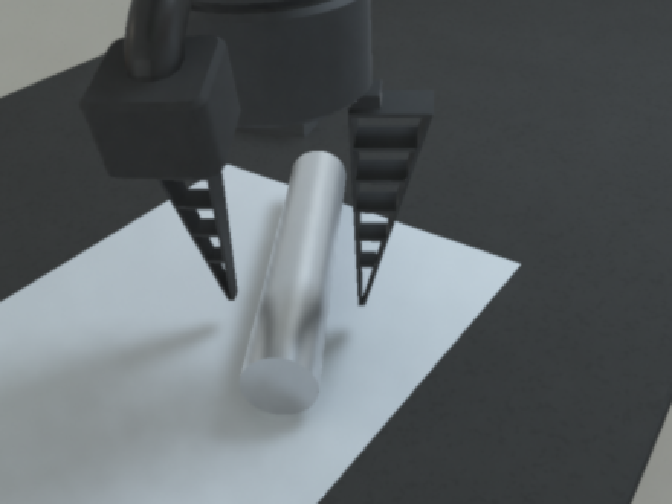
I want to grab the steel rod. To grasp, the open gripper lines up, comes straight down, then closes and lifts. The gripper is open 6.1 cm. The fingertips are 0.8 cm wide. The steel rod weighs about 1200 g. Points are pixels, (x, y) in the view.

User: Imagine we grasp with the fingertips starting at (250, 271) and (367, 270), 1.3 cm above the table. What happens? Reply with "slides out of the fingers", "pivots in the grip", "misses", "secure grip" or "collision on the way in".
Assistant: secure grip
